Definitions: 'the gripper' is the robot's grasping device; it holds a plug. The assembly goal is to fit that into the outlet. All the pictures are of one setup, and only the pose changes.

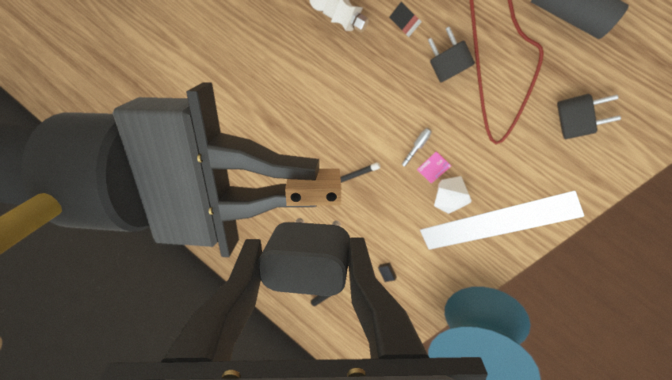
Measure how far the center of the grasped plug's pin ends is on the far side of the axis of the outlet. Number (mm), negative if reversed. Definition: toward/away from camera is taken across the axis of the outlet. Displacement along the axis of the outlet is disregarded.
8.1
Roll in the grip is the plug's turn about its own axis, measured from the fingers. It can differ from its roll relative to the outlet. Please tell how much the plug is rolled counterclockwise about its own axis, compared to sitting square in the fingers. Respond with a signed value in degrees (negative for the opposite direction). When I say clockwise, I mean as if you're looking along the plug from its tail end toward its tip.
0
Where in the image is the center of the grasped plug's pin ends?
x=318, y=222

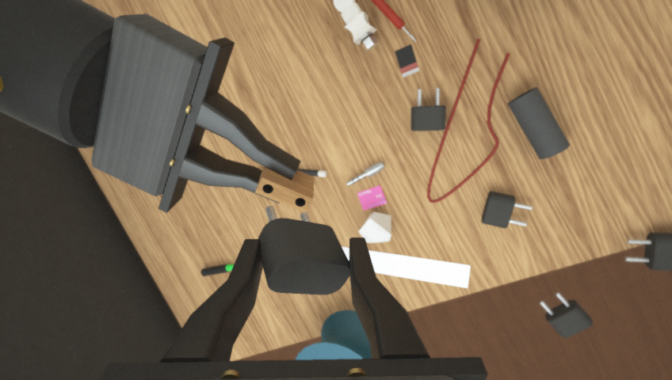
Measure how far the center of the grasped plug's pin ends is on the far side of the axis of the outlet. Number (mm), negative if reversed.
-0.7
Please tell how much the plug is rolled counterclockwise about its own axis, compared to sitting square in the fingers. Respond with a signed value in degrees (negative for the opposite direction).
-28
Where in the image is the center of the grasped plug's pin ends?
x=287, y=211

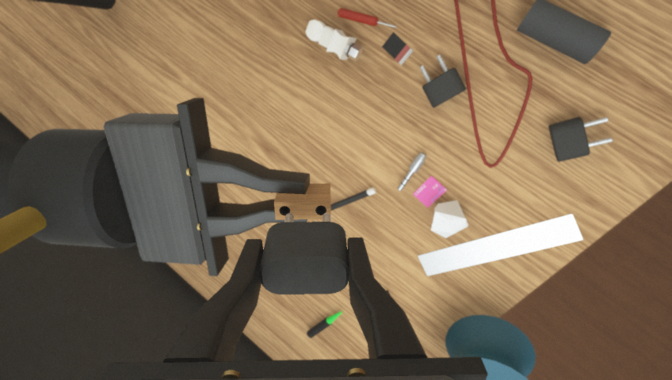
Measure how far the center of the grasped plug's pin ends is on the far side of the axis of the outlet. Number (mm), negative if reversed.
0.3
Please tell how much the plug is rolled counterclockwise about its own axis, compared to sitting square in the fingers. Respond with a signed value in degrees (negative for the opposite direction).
0
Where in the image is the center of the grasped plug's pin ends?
x=308, y=216

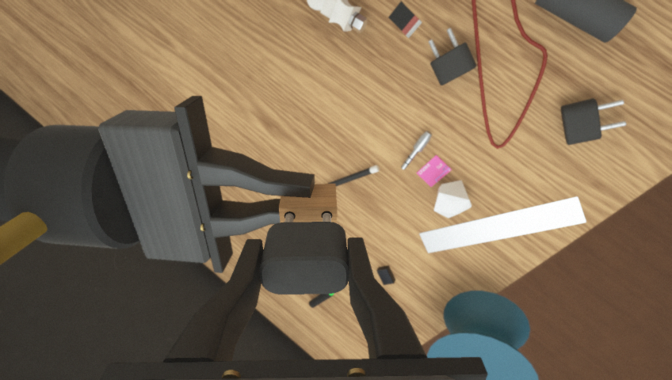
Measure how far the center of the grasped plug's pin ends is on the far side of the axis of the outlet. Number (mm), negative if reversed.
0.0
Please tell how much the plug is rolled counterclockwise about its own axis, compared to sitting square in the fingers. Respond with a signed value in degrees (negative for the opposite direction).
0
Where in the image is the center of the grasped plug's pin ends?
x=308, y=216

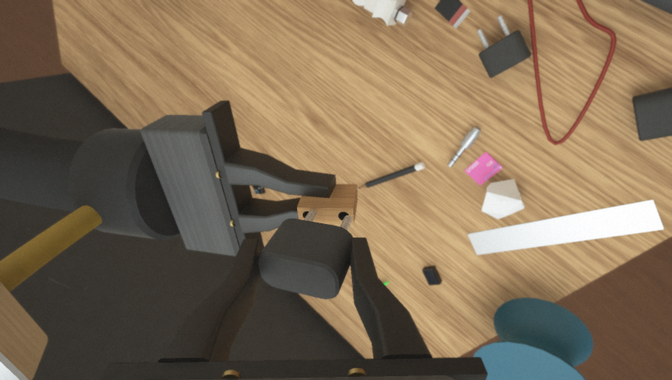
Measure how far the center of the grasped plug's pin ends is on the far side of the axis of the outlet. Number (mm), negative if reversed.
-4.3
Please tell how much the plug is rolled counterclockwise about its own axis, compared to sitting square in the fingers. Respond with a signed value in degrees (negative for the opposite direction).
3
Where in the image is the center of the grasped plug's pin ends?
x=330, y=215
